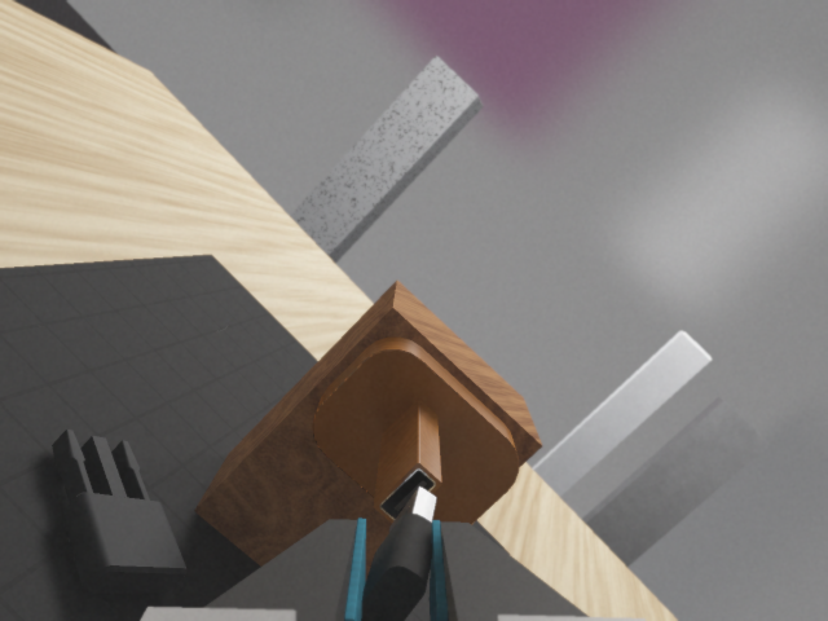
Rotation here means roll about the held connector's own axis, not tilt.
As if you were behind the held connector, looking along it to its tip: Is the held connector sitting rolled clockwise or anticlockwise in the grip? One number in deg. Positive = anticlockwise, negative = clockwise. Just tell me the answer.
-30
